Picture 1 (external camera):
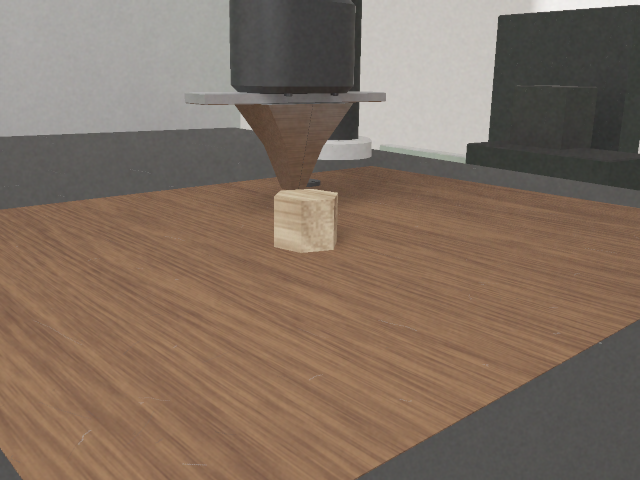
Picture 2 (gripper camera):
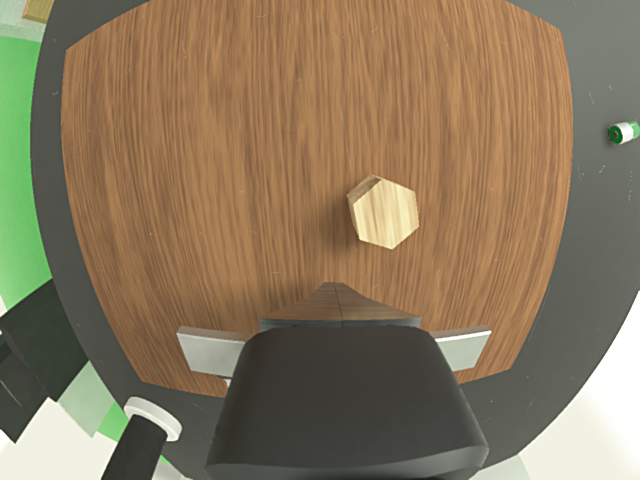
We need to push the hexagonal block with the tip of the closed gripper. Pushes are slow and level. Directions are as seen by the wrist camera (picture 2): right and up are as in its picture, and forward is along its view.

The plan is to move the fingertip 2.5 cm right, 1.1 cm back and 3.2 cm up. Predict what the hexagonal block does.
It slides, and turns counterclockwise by about 15° (seen from above).

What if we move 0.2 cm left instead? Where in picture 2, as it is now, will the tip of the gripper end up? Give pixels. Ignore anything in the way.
[329, 289]

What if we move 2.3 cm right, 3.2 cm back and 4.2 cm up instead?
[385, 211]
